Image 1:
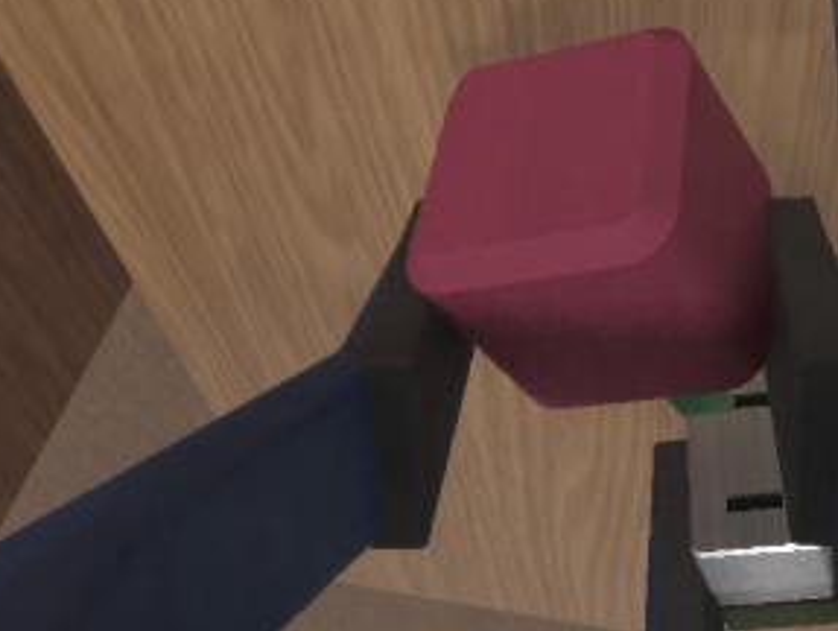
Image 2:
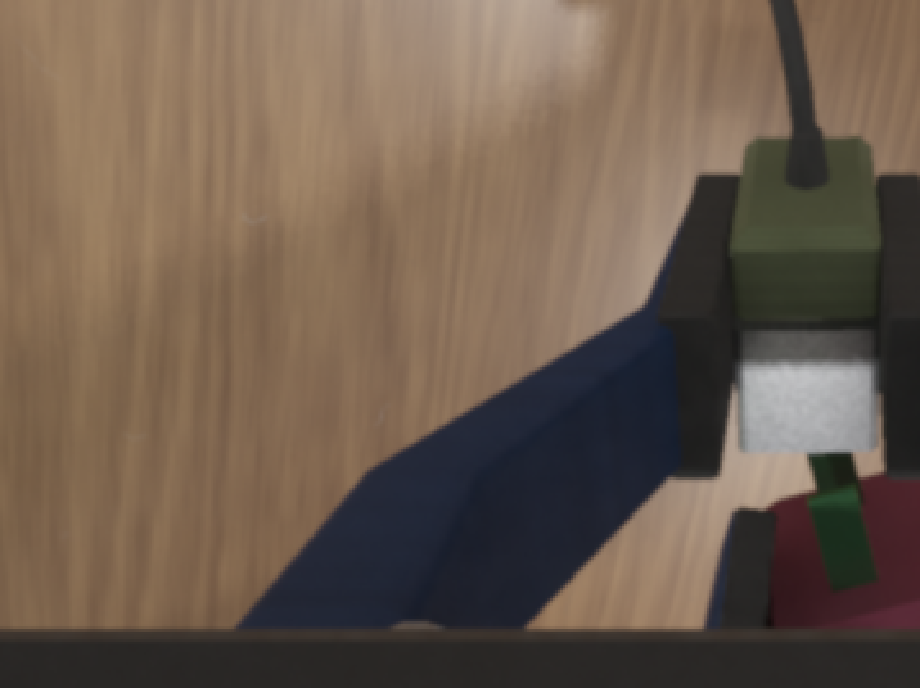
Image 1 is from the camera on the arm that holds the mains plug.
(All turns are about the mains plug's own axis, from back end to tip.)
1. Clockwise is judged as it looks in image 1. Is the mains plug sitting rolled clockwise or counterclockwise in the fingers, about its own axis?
clockwise
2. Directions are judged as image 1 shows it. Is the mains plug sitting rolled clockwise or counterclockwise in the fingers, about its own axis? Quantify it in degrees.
6° clockwise
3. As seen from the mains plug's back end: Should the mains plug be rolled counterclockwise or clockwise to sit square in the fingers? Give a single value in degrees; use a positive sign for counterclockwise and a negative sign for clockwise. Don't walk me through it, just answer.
6
